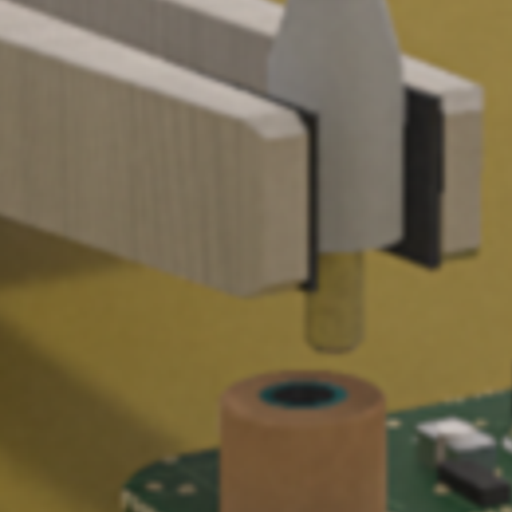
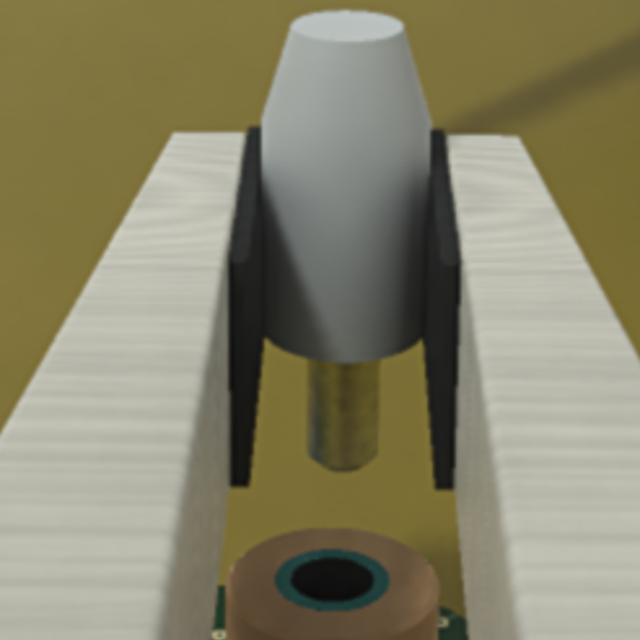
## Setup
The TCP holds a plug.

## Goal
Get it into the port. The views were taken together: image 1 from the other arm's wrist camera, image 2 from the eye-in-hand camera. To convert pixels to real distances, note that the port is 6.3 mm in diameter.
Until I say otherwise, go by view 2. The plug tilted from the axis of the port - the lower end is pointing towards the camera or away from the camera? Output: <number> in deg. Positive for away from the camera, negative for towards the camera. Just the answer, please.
0
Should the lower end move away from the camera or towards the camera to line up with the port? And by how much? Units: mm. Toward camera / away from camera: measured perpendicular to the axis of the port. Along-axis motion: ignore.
6.2 mm towards
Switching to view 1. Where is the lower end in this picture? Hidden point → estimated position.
x=334, y=347
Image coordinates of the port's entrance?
x=303, y=395
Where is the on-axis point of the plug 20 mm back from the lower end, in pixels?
x=335, y=138
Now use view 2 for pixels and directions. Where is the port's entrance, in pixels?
x=332, y=579
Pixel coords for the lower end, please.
x=342, y=460
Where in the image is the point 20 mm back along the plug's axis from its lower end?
x=345, y=213
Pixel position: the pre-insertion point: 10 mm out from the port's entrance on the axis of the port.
x=333, y=458
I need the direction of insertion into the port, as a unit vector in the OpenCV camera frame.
[-0.01, 0.95, 0.32]
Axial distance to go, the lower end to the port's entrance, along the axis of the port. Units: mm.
6.6 mm
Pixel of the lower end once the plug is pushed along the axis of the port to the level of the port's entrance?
x=341, y=536
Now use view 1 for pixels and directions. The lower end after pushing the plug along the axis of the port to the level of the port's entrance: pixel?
x=333, y=414
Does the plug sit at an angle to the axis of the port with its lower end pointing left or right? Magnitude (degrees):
0 degrees
